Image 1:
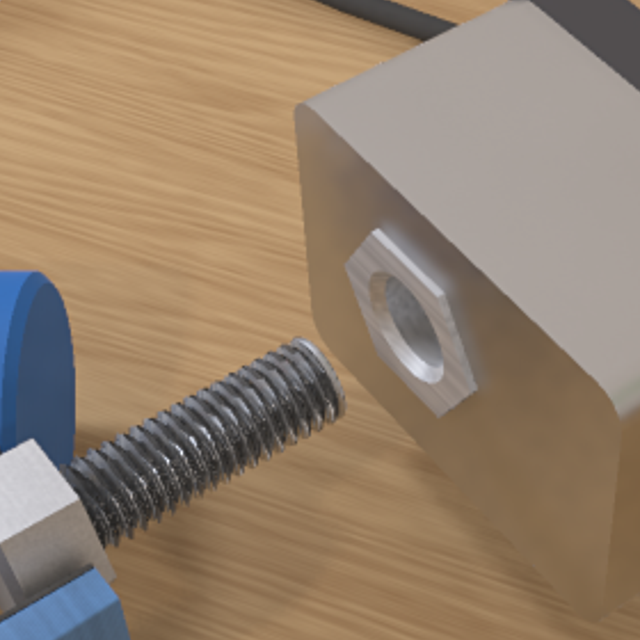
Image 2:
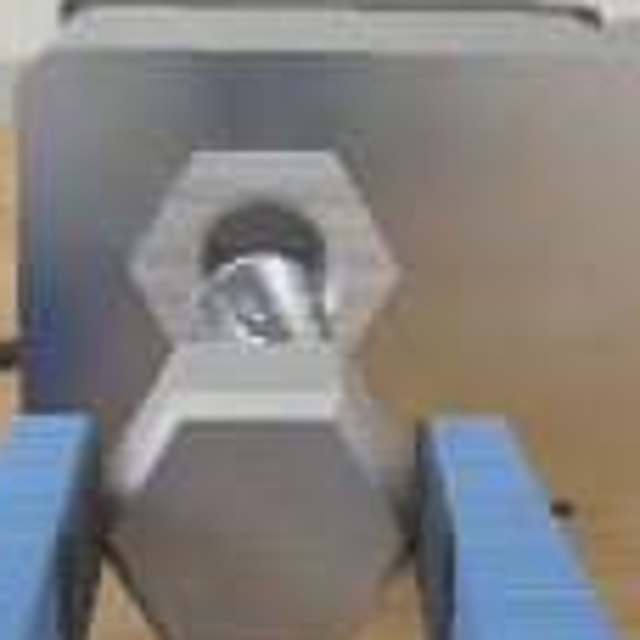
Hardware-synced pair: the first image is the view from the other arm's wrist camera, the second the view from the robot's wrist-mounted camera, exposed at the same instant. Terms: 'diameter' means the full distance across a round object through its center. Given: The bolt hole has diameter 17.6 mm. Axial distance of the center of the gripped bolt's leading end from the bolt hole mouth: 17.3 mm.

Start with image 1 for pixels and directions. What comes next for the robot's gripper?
Shift the gripped bolt 1 mm toward the camera. Then guide it straight in.
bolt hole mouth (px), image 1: [405, 327]
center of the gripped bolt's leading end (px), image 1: [321, 376]
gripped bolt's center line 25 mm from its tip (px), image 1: [192, 448]
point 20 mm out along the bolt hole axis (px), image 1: [308, 382]
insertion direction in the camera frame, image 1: [0.78, -0.47, 0.42]
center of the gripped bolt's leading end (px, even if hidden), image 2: [262, 314]
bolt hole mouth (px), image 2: [264, 269]
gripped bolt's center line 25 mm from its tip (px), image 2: [261, 385]
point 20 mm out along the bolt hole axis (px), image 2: [264, 316]
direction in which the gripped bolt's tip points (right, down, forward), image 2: [0.01, -0.19, 0.98]
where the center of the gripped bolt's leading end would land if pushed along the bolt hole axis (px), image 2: [263, 274]
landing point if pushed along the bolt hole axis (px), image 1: [405, 329]

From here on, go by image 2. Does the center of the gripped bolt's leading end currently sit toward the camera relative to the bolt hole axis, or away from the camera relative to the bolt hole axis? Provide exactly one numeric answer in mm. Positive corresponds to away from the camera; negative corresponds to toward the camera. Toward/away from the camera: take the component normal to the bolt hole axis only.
1
